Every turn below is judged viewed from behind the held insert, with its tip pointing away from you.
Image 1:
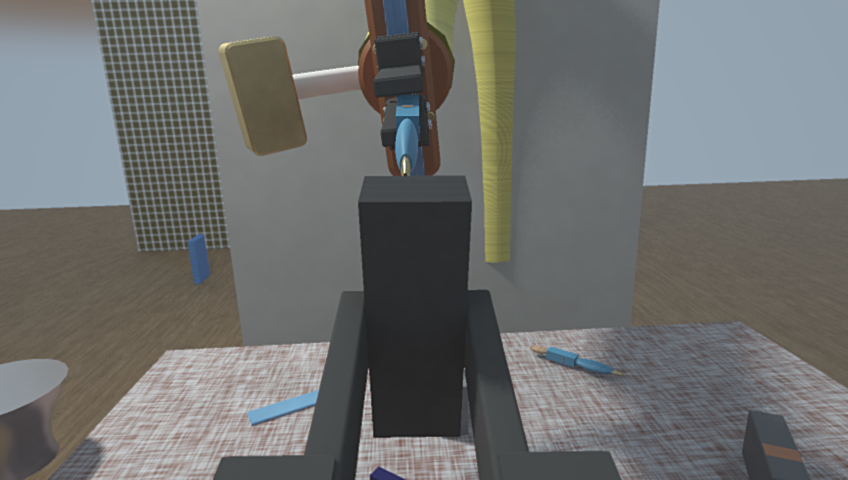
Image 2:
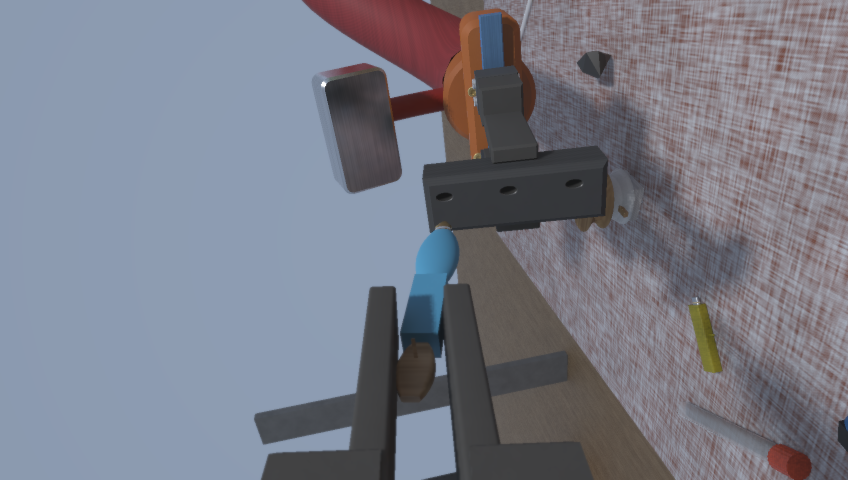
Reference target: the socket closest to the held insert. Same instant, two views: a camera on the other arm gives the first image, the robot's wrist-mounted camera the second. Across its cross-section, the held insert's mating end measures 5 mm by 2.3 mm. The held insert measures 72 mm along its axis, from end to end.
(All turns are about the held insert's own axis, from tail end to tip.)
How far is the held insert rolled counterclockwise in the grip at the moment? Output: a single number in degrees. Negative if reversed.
6
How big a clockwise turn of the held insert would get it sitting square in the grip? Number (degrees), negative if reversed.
6
